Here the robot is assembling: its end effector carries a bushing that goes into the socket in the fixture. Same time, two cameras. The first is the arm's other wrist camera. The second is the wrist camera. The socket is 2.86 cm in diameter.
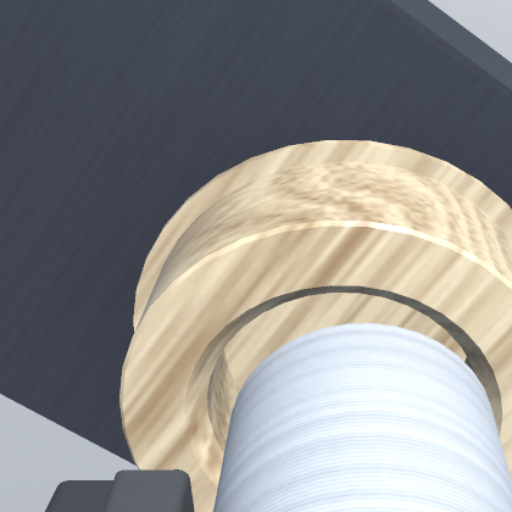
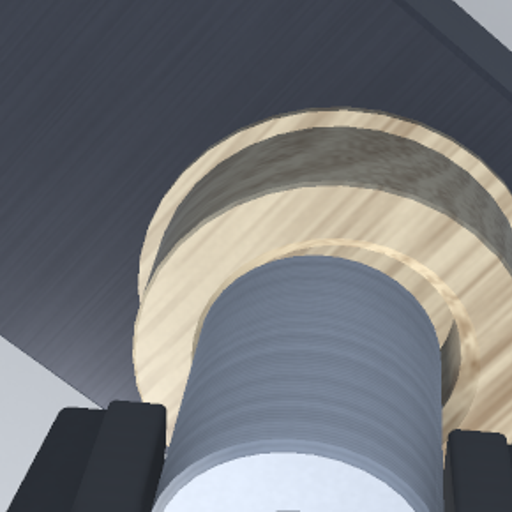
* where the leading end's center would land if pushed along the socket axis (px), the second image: [319, 354]
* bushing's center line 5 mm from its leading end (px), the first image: [363, 471]
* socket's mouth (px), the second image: [335, 365]
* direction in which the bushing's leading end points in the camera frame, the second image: [0.06, -0.39, 0.92]
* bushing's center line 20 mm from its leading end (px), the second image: [303, 487]
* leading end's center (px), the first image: [362, 437]
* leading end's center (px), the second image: [319, 358]
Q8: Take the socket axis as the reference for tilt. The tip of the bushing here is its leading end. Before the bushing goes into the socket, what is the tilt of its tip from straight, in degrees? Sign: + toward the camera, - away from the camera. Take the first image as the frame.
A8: -3°
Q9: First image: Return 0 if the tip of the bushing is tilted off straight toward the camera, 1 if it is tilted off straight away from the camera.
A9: 1
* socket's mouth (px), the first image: [343, 422]
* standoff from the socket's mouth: 1 mm
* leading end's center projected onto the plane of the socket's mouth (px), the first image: [362, 432]
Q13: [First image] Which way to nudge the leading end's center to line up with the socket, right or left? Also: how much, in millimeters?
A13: left, 2 mm
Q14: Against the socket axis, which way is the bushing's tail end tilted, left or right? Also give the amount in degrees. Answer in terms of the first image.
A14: right, 1°
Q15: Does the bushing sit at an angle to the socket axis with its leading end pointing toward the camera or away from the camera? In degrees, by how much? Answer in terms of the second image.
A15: toward, 3°
